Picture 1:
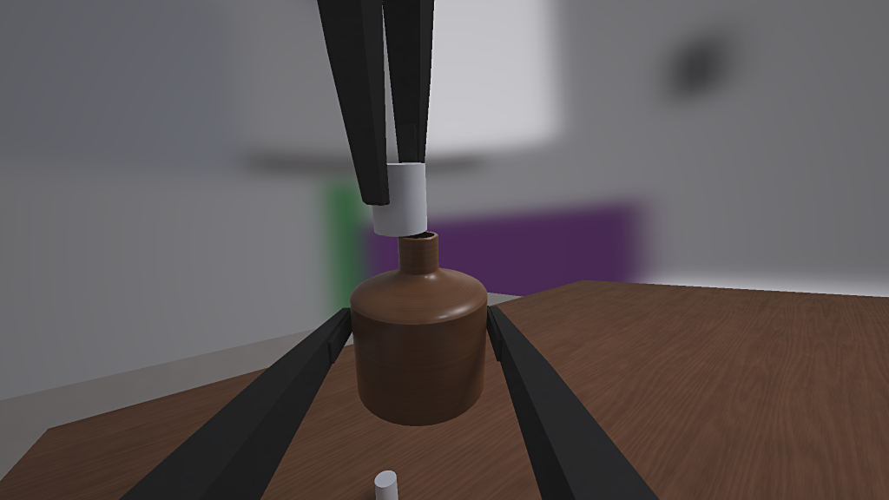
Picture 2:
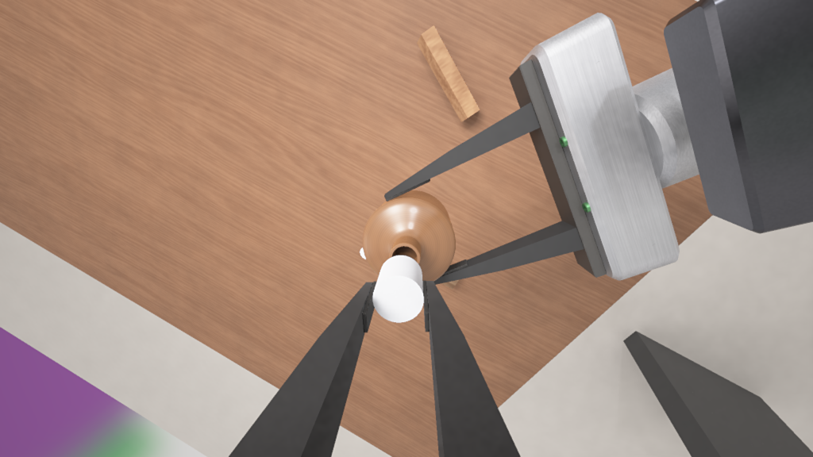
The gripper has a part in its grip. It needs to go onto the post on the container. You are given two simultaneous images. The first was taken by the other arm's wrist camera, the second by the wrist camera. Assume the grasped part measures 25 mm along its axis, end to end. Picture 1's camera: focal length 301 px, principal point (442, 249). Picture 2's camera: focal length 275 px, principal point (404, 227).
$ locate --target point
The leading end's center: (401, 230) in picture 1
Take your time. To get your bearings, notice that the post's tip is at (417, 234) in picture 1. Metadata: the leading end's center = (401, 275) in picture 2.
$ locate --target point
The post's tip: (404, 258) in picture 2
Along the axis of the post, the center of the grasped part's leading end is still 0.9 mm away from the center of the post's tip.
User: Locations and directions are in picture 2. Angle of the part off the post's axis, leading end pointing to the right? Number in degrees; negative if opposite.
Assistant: -3

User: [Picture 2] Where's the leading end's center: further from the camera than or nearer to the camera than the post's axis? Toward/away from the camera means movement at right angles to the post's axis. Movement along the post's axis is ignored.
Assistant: Further

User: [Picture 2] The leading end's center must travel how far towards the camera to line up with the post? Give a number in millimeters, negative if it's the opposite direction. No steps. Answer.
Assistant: 8.4
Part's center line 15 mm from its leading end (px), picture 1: (398, 190)
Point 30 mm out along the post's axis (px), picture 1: (415, 149)
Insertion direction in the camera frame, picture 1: [0.01, 0.97, 0.25]
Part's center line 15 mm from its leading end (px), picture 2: (399, 288)
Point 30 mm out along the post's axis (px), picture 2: (397, 286)
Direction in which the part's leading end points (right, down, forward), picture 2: [0.04, -0.22, 0.97]
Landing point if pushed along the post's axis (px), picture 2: (401, 274)
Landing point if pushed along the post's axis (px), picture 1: (401, 232)

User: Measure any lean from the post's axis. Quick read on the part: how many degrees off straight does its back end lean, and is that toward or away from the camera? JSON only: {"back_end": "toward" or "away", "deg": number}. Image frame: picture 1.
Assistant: {"back_end": "toward", "deg": 3}

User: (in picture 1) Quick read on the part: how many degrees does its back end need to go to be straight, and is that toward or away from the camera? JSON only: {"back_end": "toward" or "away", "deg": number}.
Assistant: {"back_end": "away", "deg": 3}
